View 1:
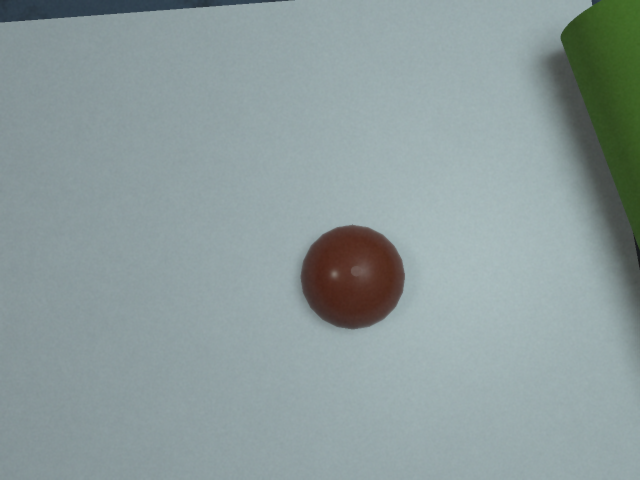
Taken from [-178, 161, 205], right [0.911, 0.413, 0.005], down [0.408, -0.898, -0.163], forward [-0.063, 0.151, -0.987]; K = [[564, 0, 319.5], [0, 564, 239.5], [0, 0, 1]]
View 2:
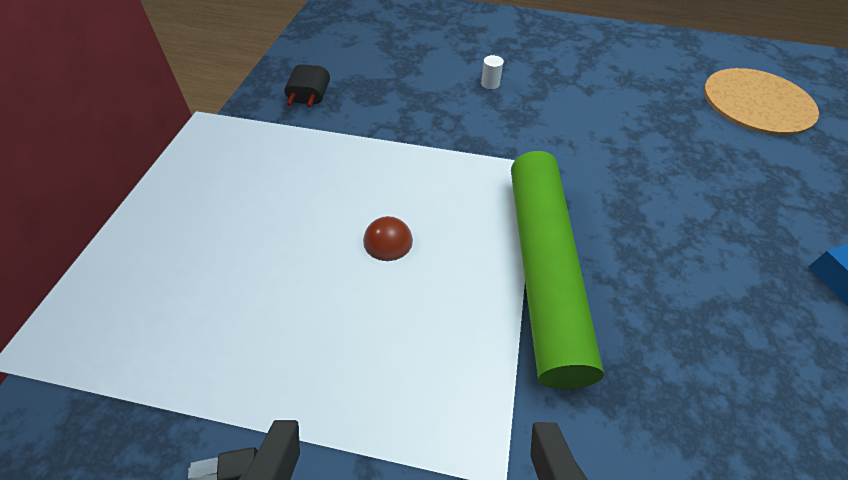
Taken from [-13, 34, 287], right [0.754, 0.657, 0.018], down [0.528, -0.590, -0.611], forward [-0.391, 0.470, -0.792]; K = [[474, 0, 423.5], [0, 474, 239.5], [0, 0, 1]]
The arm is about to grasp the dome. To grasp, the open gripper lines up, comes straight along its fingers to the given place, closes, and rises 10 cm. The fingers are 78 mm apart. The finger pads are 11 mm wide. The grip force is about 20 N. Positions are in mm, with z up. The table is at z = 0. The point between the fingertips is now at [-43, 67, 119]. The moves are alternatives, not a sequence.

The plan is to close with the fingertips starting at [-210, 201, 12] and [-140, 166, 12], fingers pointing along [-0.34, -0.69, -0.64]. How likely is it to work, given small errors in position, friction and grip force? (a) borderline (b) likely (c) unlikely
a

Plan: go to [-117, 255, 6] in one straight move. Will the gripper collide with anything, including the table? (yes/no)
yes
